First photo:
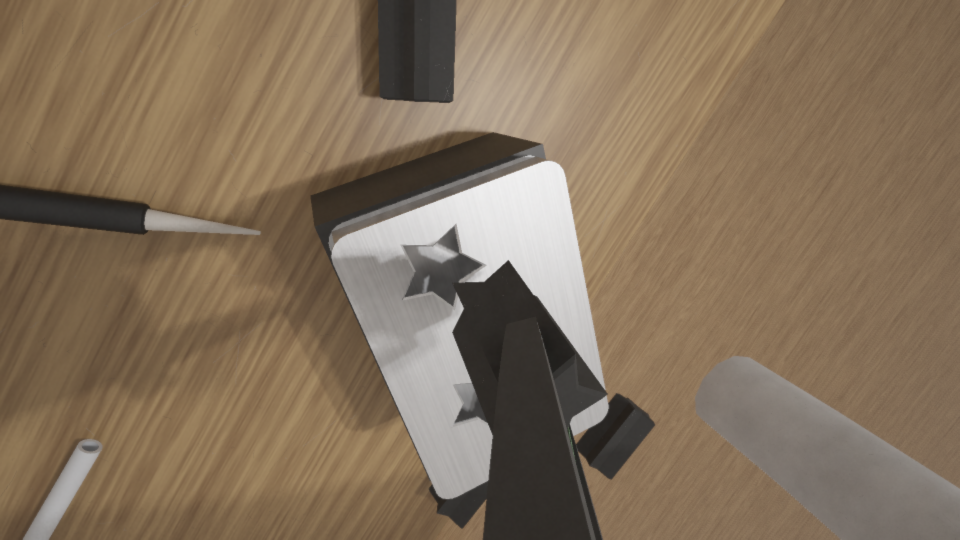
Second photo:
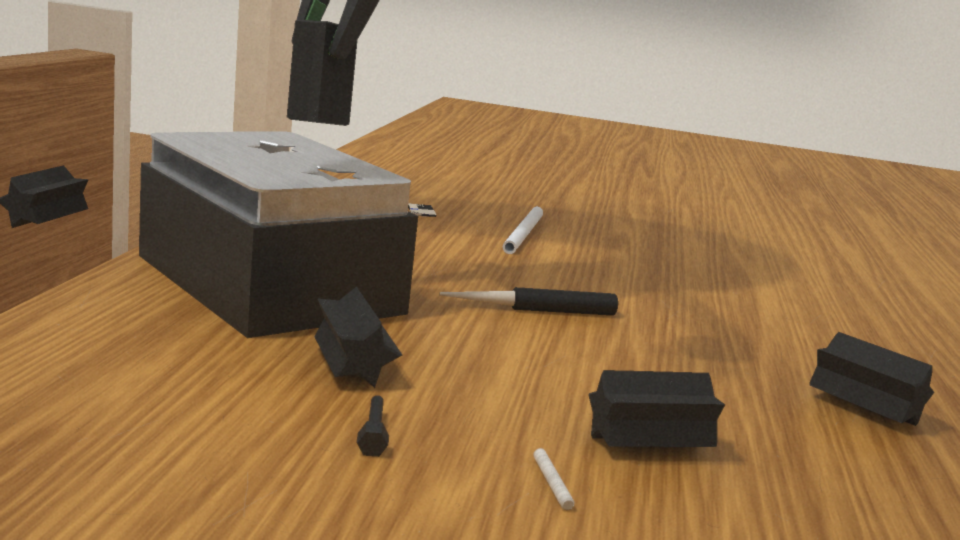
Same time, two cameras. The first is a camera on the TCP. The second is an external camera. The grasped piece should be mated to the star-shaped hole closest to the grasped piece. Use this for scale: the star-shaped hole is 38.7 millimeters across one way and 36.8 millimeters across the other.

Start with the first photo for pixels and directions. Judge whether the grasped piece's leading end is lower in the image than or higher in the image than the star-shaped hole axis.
lower

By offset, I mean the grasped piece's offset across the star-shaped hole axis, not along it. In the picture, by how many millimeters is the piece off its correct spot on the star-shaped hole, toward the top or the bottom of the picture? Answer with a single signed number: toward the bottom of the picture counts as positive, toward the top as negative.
+4.0 mm

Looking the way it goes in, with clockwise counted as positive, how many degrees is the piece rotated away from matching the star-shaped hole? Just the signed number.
-3.2

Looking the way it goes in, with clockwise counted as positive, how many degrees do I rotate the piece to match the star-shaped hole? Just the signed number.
+3.2

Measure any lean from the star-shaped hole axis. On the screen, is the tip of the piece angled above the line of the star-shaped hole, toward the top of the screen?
Yes

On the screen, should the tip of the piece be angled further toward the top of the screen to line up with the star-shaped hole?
No

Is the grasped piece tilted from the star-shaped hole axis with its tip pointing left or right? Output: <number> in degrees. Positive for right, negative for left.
3.4

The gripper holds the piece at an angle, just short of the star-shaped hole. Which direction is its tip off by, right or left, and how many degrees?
Right, 3.4 degrees

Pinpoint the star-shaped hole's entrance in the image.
(440, 269)

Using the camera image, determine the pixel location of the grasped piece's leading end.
(490, 301)

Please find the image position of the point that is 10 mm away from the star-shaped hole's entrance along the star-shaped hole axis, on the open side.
(447, 277)

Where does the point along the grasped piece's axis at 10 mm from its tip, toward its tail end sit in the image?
(498, 315)

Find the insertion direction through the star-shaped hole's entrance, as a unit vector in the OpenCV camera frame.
[-0.35, -0.34, 0.88]

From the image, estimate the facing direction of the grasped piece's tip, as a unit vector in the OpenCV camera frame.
[-0.29, -0.48, 0.83]

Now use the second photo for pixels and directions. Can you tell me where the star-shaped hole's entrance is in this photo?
(335, 173)

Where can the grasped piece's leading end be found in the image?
(318, 122)

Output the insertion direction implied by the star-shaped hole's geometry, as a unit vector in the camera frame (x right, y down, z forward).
[-0.12, 0.95, 0.29]

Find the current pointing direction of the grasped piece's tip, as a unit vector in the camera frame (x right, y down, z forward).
[-0.11, 0.98, 0.13]

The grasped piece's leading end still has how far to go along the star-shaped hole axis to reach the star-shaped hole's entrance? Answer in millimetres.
30.4 mm

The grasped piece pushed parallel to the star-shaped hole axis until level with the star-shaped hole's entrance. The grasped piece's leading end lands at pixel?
(314, 171)

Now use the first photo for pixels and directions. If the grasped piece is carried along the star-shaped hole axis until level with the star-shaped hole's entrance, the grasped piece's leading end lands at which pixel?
(466, 274)

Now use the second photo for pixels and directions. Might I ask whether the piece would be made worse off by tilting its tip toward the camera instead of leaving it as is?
Yes

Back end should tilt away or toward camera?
toward
